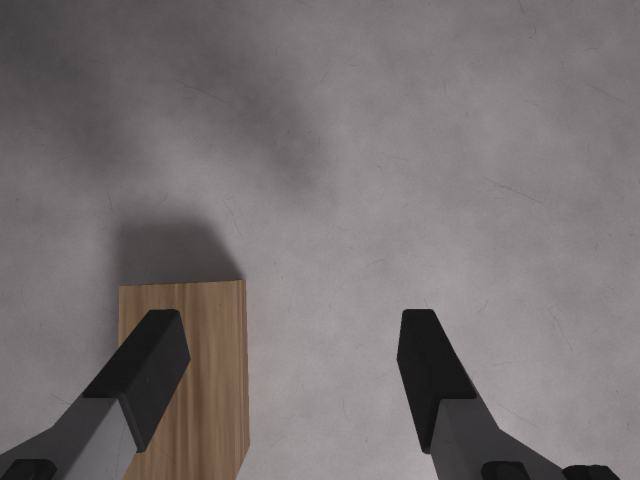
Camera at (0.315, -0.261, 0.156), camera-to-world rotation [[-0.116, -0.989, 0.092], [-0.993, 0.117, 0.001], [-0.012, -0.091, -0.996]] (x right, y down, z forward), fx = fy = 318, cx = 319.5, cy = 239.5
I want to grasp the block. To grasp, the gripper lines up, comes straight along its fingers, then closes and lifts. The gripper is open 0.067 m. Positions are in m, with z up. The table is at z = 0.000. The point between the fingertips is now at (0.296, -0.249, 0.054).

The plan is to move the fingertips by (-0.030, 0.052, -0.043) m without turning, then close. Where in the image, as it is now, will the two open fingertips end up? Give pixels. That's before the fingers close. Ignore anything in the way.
(115, 398) and (266, 398)

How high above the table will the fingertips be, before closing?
0.011 m

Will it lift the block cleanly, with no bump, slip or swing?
Yes

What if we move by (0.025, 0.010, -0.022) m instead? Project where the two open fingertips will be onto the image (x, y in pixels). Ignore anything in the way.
(180, 262) and (351, 262)

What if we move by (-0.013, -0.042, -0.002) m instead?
(322, 360) and (535, 360)

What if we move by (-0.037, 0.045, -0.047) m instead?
(138, 407) and (286, 408)

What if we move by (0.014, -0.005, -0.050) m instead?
(240, 282) and (381, 282)

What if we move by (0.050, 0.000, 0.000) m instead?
(174, 180) and (377, 179)
